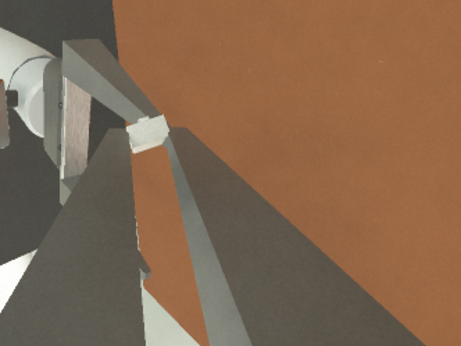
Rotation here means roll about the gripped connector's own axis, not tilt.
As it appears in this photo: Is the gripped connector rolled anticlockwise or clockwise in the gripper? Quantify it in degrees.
17.2° anticlockwise
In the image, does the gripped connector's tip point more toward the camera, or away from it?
Away
